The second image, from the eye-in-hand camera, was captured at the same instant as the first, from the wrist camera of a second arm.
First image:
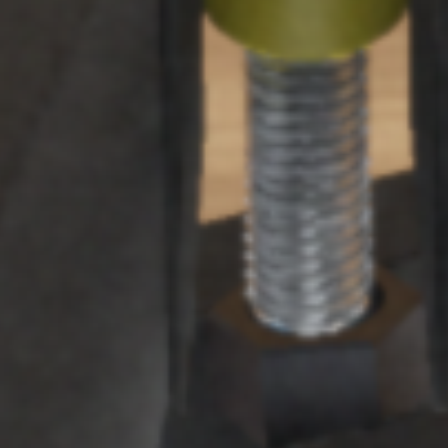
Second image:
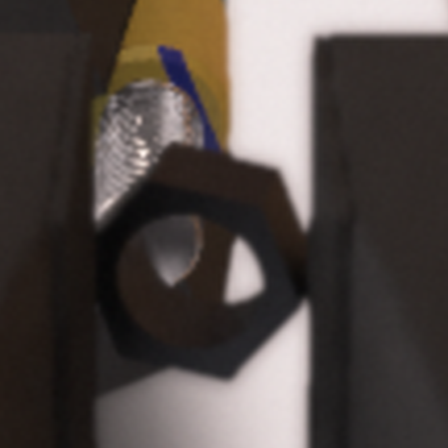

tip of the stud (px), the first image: (309, 295)
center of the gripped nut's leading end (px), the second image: (212, 238)
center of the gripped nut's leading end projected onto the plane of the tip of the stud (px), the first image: (315, 245)

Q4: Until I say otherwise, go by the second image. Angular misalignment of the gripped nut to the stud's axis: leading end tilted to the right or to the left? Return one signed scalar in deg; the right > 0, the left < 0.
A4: 13

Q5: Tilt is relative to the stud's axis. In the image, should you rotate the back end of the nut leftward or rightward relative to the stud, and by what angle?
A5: Rightward, 13°
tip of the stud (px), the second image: (144, 241)

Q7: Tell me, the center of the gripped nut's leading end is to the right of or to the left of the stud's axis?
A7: right

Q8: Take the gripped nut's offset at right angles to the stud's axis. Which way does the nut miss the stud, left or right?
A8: right
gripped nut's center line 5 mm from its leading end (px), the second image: (189, 282)
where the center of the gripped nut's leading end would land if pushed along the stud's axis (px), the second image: (211, 211)
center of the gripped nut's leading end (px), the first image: (315, 300)
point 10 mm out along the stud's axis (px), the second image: (140, 330)
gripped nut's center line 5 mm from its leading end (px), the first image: (323, 395)
